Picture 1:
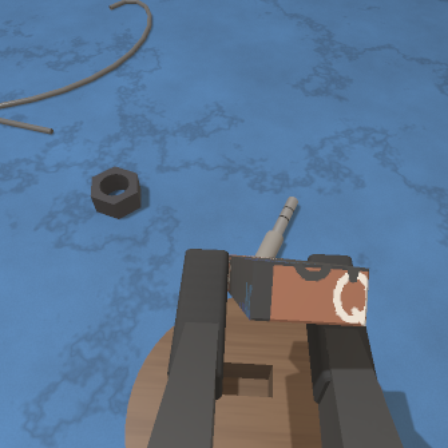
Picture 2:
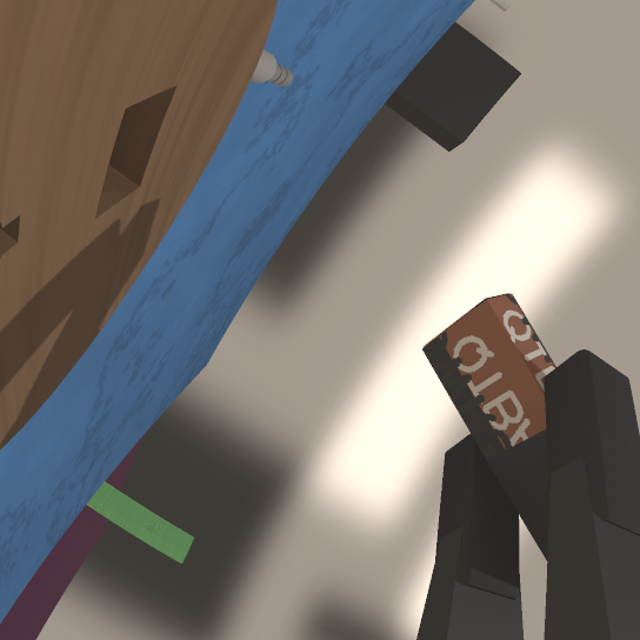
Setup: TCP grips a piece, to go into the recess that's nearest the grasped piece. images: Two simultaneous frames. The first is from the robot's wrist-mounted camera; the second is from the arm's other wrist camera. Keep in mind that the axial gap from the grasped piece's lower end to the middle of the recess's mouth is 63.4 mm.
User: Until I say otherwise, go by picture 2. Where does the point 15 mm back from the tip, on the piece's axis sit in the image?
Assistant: x=507, y=391
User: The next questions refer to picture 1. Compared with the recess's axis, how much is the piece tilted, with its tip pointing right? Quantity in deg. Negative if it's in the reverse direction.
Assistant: -9
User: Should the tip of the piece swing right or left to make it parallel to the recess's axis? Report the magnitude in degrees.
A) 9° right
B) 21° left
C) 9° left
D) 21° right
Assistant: A
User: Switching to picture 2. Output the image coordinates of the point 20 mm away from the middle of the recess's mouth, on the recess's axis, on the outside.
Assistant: x=226, y=217
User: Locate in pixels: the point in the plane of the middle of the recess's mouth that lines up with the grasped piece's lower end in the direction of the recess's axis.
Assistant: x=180, y=119
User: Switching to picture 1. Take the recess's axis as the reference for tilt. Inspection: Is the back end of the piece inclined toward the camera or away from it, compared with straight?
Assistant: The back end is inclined 33° toward the camera.
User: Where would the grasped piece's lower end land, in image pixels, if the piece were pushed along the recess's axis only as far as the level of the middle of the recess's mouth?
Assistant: x=243, y=348
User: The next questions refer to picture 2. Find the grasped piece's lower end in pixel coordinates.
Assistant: x=465, y=319
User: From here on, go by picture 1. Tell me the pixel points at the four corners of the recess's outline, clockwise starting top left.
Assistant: x=220, y=362, x=272, y=365, x=272, y=397, x=218, y=394
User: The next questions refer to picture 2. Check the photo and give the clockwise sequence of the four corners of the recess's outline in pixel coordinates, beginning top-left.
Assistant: x=125, y=108, x=177, y=85, x=140, y=186, x=94, y=219
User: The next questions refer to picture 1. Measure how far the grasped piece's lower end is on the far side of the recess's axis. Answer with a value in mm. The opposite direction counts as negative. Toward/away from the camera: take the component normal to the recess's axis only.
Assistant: 13
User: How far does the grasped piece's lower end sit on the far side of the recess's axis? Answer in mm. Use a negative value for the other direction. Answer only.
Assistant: 13
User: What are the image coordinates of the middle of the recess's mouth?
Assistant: x=246, y=379
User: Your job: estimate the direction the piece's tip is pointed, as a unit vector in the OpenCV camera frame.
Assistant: [-0.10, 0.02, 0.99]
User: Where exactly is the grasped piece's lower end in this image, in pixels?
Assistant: x=252, y=271
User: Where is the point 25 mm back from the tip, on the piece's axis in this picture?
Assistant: x=267, y=276
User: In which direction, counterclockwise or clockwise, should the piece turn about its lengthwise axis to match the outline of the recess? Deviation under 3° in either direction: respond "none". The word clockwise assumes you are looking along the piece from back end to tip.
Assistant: none
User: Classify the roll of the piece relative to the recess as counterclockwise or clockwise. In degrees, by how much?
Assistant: counterclockwise, 1°
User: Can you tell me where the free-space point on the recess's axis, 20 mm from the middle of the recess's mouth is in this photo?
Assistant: x=248, y=363
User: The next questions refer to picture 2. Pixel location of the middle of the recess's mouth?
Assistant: x=133, y=152
